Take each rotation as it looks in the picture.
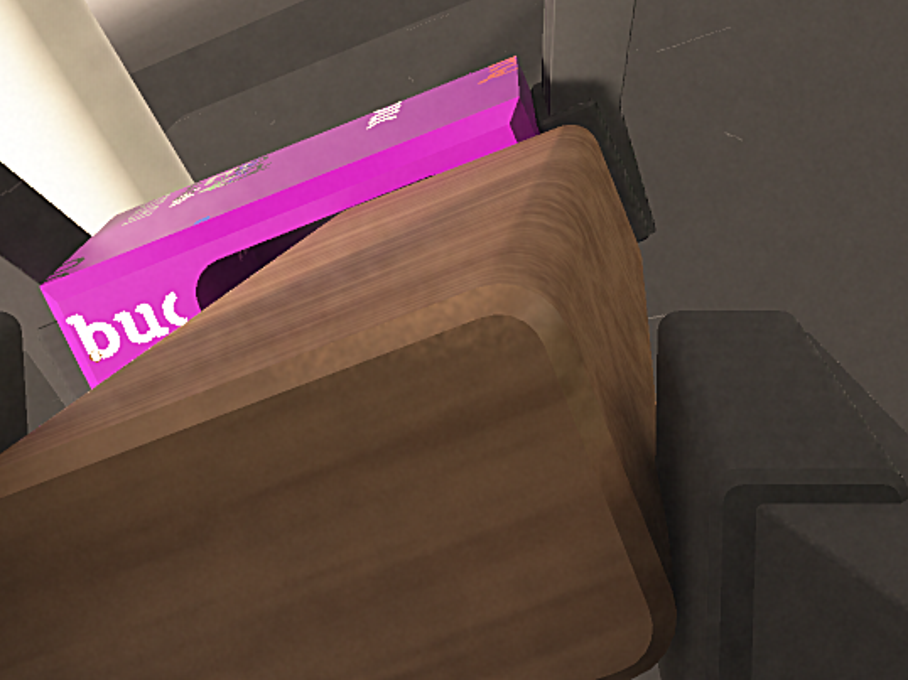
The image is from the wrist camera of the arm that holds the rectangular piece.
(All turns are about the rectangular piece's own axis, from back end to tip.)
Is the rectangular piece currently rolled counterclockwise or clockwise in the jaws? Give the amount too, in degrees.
21.7° counterclockwise
